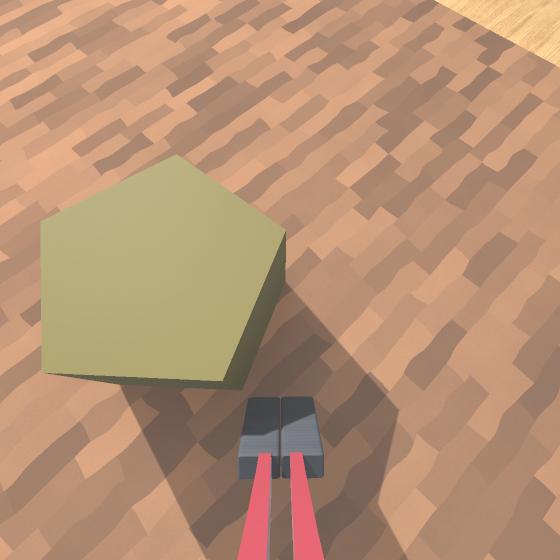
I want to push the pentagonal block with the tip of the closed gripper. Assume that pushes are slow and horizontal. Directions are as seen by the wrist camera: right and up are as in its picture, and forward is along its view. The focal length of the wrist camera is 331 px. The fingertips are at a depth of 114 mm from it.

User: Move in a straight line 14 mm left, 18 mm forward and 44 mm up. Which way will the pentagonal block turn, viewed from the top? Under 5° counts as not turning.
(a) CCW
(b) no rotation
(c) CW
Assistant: a

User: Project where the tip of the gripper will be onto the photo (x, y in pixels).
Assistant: [245, 277]

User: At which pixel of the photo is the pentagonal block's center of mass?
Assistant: [176, 287]

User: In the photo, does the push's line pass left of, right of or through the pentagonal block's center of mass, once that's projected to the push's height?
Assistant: Right of it

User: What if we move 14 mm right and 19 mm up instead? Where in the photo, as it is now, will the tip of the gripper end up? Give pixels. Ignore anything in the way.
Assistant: [322, 351]

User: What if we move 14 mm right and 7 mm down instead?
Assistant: [322, 427]

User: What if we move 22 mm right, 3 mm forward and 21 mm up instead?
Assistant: [341, 344]
